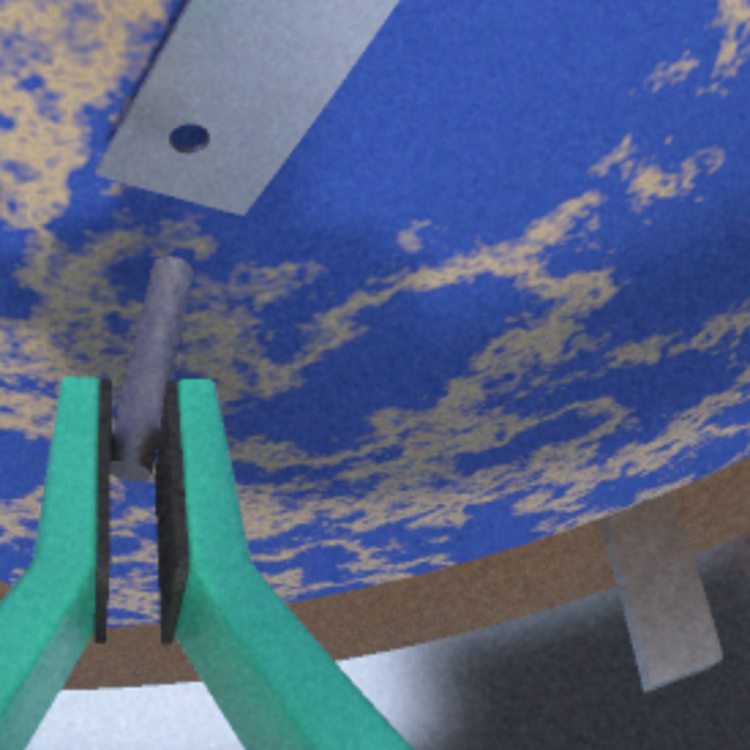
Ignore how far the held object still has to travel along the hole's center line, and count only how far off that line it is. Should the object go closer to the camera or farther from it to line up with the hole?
Closer
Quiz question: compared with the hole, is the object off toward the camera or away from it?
Away from it
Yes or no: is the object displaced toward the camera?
No
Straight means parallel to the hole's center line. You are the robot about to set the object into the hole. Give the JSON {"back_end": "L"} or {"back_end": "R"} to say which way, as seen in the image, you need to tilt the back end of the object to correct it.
{"back_end": "R"}
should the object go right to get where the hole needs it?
yes
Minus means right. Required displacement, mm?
-4.2 mm
